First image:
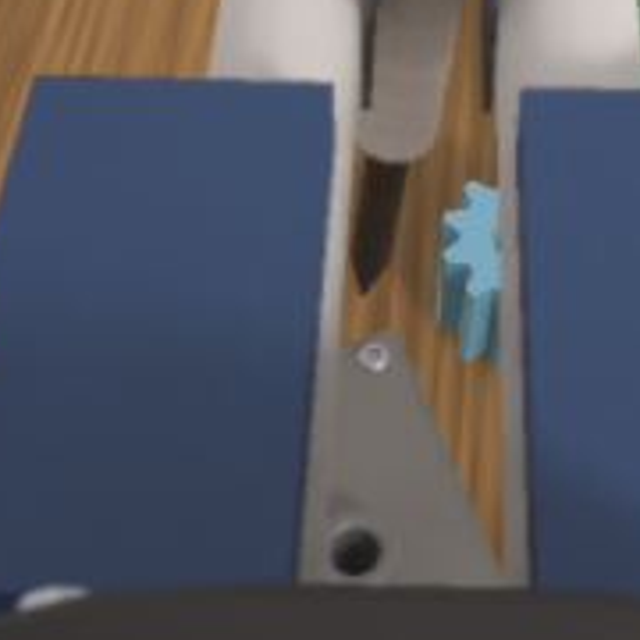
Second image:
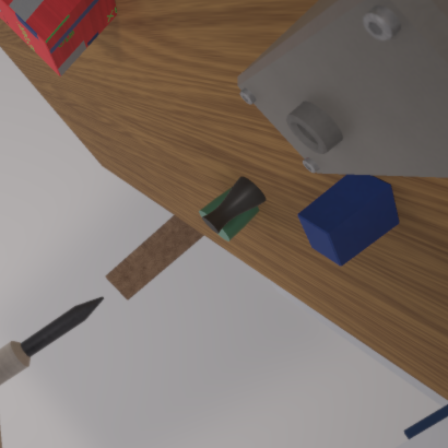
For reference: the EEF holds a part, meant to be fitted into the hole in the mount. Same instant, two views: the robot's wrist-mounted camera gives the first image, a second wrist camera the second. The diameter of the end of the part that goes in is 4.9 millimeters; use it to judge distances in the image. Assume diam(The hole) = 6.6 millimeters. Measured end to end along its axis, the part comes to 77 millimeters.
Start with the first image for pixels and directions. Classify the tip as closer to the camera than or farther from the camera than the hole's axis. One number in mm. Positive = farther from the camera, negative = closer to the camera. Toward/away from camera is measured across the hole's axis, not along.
0
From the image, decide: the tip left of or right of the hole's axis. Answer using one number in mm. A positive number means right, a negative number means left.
1
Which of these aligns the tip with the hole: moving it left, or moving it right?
left
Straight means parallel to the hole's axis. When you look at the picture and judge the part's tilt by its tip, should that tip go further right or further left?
The tip should go further right.
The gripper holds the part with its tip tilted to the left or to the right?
The tip is tilted to the left.
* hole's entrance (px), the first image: [355, 548]
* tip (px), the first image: [362, 293]
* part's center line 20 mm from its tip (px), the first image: [384, 178]
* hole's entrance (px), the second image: [304, 135]
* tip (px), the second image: [103, 297]
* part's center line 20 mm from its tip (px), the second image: [42, 338]
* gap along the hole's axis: 55 mm
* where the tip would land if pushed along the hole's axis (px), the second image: [301, 131]
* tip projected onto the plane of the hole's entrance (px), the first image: [364, 545]
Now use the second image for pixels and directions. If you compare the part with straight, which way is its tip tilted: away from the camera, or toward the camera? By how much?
Away from the camera, 3 degrees
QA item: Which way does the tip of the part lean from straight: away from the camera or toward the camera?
The tip leans 3° away from the camera.
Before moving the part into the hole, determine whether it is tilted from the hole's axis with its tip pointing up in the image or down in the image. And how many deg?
6° down
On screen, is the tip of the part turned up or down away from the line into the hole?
down
